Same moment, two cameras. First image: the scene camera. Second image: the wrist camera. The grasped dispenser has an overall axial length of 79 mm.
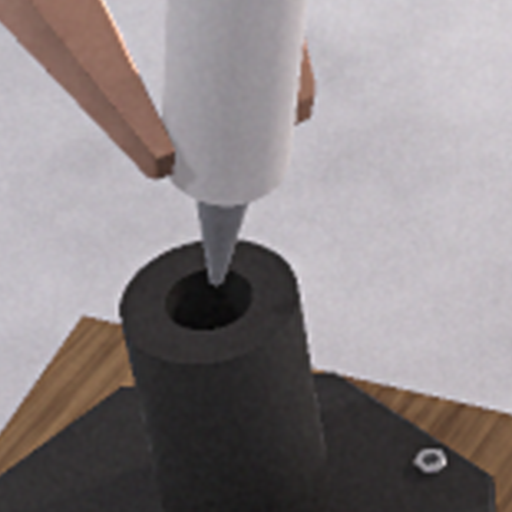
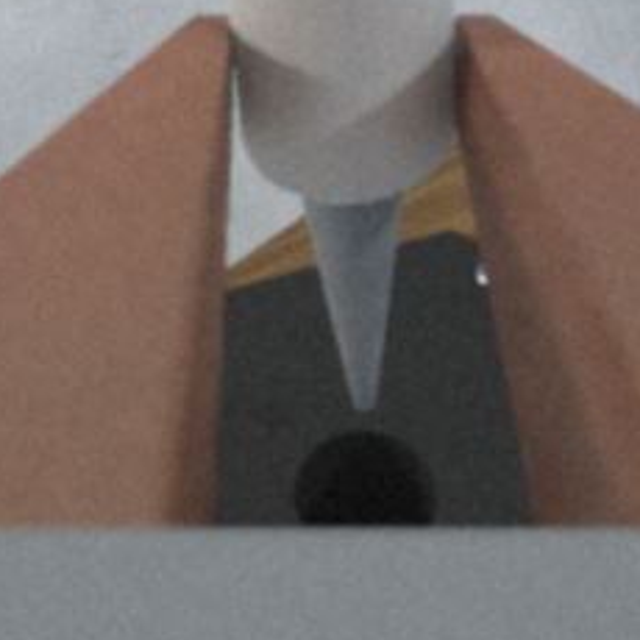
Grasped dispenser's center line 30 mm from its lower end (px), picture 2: (348, 129)
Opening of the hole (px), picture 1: (208, 299)
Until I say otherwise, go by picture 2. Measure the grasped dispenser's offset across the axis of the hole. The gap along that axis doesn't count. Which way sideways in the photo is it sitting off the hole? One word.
left
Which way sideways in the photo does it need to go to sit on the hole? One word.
right
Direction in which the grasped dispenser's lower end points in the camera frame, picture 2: [0.07, 0.88, 0.46]
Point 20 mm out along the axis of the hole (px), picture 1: (188, 196)
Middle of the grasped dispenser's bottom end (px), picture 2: (364, 401)
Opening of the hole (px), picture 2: (364, 496)
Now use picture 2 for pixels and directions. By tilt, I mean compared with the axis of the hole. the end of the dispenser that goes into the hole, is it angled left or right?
right
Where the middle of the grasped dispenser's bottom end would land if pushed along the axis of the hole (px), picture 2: (361, 445)
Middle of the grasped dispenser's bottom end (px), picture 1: (216, 279)
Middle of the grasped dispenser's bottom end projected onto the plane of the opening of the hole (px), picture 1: (224, 319)
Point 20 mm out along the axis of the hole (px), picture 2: (374, 382)
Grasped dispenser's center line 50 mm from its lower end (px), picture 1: (232, 55)
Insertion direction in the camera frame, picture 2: [0.00, 0.73, 0.69]
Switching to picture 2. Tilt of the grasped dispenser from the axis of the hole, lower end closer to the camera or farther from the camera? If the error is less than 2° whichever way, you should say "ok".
Closer
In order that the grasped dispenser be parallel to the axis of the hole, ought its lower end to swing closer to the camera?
No
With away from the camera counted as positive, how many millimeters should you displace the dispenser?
-5 mm
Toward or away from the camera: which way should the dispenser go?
Toward the camera
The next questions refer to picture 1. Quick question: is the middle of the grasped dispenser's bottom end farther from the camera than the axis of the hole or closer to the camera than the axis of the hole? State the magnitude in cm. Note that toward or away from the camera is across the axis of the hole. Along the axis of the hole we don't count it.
Closer, 0.5 cm
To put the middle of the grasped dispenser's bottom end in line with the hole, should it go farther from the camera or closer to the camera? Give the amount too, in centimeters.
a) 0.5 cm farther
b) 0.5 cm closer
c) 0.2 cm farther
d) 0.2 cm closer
a
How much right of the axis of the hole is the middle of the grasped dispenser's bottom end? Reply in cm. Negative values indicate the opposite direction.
0.2
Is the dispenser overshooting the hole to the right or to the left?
right
